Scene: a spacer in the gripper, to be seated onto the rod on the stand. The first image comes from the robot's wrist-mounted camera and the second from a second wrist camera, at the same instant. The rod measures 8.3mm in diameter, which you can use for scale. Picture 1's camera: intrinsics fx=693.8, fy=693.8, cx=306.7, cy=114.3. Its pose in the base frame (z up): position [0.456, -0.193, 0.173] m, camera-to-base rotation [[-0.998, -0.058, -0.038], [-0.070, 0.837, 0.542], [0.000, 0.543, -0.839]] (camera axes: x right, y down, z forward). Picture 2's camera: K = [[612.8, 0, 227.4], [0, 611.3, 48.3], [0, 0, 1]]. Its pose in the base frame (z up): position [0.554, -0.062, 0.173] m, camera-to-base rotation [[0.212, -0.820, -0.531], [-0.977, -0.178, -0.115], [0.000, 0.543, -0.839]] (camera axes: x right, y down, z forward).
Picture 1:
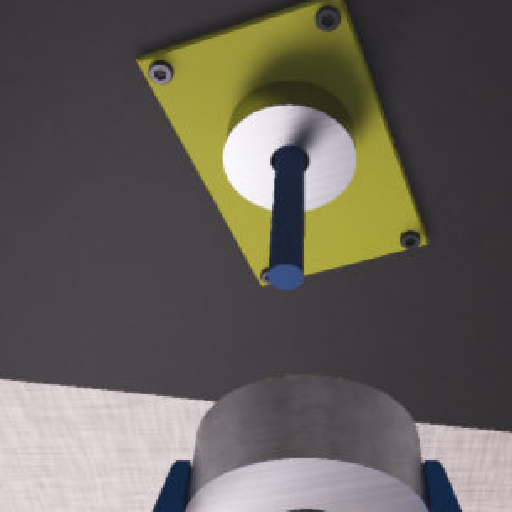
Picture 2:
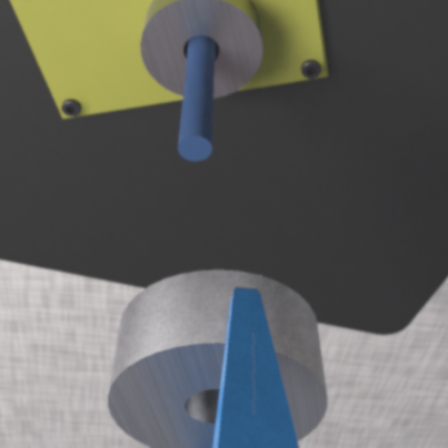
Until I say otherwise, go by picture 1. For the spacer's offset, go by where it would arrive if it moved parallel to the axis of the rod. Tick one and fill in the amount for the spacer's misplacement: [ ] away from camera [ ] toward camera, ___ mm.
Toward camera, 7.2 mm
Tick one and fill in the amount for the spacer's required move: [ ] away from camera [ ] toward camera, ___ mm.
Away from camera, 7.2 mm
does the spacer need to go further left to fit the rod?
yes
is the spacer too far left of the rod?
no
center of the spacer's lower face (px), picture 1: (307, 443)
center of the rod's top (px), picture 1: (285, 277)
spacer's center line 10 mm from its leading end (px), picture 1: (307, 504)
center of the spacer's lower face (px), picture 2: (218, 332)
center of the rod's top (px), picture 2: (195, 148)
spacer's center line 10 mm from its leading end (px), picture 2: (217, 385)
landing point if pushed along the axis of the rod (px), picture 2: (220, 166)
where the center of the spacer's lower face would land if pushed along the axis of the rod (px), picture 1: (307, 254)
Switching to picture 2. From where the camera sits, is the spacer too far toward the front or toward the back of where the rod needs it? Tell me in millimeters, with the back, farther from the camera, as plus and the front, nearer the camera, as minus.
+5.6 mm
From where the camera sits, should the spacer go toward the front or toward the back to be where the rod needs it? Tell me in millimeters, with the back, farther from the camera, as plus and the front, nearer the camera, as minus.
-5.6 mm
